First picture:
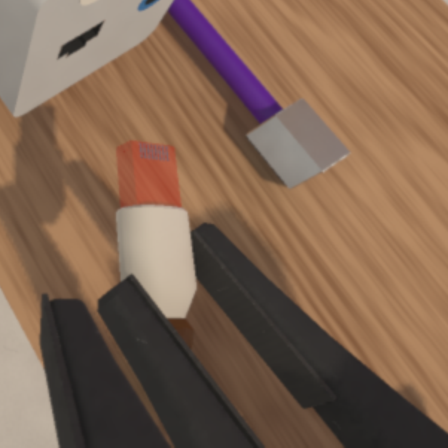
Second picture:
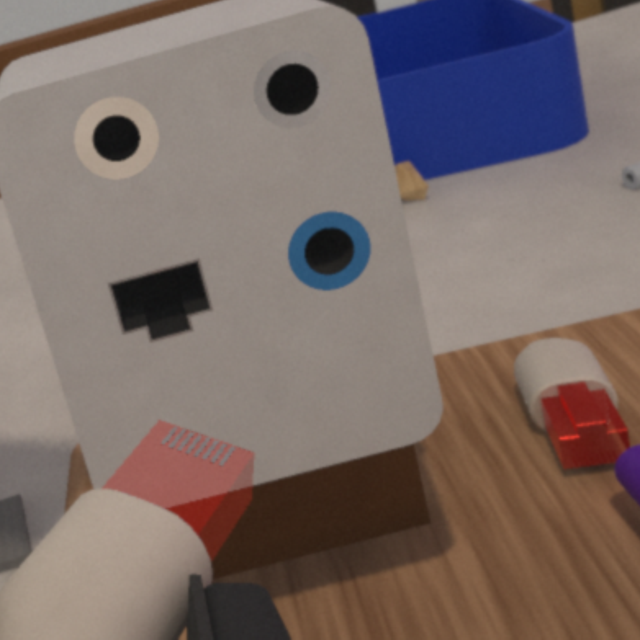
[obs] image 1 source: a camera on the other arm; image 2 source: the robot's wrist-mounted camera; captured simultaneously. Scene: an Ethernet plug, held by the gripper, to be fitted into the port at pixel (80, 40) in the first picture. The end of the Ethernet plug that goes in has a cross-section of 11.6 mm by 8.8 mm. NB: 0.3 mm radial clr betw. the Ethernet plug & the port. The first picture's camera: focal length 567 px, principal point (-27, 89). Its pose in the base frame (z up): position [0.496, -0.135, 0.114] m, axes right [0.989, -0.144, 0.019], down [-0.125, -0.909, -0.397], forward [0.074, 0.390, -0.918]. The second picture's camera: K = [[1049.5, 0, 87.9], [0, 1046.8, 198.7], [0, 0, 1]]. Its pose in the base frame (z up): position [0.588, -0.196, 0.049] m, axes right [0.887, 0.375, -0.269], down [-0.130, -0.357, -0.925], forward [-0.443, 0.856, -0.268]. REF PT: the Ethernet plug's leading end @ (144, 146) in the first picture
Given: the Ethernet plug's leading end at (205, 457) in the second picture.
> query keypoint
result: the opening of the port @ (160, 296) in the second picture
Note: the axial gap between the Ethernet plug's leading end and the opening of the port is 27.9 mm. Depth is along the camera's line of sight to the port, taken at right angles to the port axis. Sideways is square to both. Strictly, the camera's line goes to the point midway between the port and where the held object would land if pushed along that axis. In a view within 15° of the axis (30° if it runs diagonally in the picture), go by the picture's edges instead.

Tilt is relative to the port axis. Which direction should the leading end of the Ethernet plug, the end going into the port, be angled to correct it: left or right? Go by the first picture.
left
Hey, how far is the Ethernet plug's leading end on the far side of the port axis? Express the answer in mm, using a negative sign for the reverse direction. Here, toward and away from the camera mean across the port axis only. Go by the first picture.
+8.3
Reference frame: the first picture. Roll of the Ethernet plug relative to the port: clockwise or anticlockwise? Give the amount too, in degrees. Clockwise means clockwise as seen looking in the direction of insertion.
clockwise, 17°
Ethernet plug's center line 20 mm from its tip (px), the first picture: (153, 233)
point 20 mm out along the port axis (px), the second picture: (176, 358)
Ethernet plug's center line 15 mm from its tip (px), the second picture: (142, 542)
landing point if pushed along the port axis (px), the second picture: (178, 355)
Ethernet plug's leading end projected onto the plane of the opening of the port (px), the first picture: (74, 57)
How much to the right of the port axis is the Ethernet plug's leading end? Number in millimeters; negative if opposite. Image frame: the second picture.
+0.3
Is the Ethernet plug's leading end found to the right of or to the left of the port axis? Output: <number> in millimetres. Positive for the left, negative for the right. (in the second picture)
-0.3
